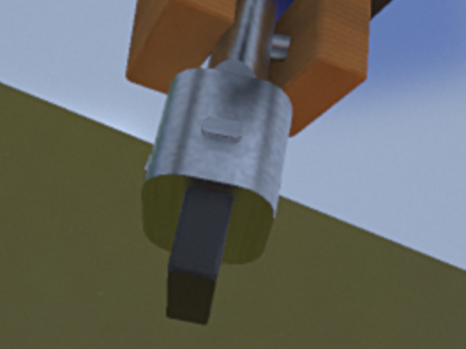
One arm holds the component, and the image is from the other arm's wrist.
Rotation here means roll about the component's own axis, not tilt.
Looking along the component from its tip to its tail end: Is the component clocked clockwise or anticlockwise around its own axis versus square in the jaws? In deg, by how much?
21° anticlockwise
